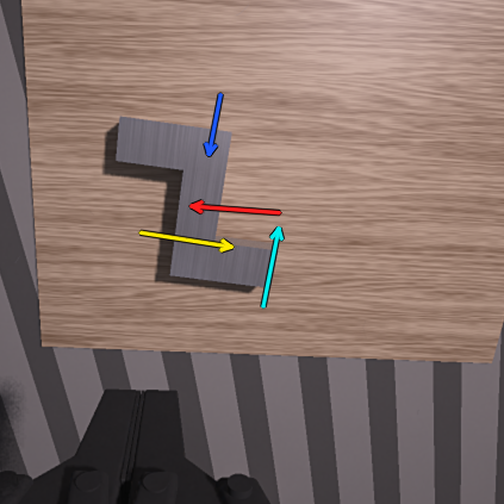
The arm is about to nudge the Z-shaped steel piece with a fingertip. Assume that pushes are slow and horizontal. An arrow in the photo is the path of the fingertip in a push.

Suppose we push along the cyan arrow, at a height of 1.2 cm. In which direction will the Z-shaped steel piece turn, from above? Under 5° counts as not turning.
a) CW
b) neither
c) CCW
c
